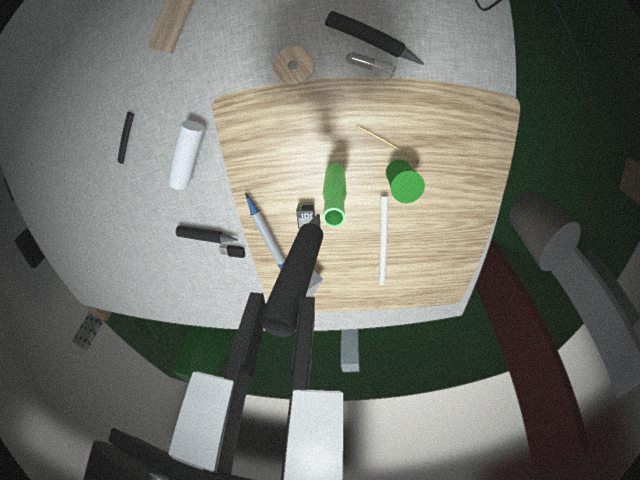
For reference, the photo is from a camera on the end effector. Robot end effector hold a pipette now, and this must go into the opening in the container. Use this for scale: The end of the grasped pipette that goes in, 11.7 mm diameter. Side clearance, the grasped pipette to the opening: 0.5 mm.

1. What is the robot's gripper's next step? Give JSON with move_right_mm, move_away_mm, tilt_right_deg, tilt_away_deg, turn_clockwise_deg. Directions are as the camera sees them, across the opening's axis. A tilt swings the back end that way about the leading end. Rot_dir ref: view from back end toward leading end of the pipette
{"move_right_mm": 10.9, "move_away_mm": 2.2, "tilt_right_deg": 7, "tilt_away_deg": 1, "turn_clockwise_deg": 0}
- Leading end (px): (318, 215)
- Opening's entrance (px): (333, 217)
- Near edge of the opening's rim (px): (334, 209)
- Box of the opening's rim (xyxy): [324, 209, 343, 225]
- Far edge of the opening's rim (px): (333, 225)
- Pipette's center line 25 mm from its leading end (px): (310, 235)
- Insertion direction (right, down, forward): [0.05, -0.59, 0.80]
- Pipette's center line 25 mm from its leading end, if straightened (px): (315, 236)
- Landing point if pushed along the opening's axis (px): (318, 213)
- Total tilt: 7 degrees
